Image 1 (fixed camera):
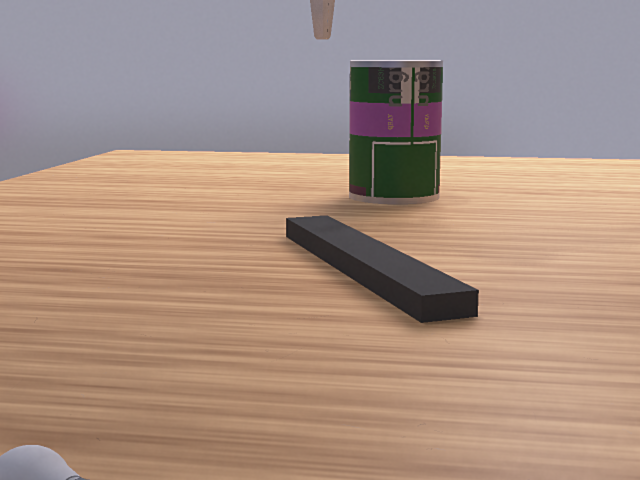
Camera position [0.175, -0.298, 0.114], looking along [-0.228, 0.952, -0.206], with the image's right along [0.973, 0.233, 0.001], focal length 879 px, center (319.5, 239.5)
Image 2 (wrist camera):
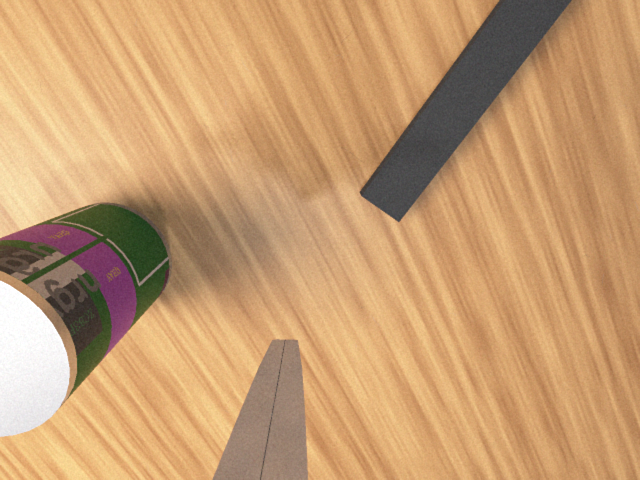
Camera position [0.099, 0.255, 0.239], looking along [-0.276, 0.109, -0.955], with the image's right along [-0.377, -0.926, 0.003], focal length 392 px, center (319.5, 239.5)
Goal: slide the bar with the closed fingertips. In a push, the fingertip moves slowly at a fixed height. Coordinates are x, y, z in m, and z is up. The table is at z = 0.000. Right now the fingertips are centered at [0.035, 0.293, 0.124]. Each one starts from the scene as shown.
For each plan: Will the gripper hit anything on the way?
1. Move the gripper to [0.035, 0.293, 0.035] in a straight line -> No.
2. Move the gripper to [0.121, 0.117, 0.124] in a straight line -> No.
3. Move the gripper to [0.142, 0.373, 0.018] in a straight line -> No.
